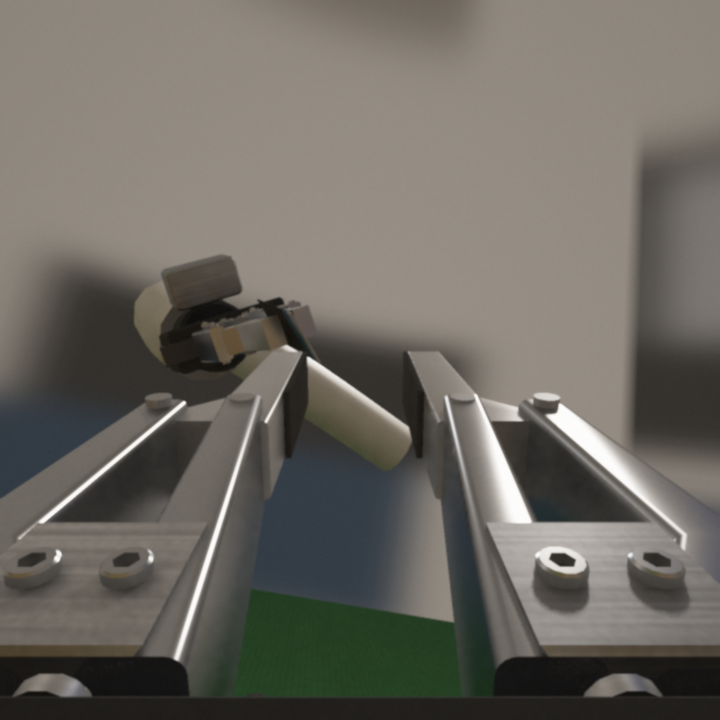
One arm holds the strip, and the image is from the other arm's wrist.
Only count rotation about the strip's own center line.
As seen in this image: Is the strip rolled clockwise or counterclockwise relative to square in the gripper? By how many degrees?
17° counterclockwise

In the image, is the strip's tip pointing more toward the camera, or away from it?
Toward
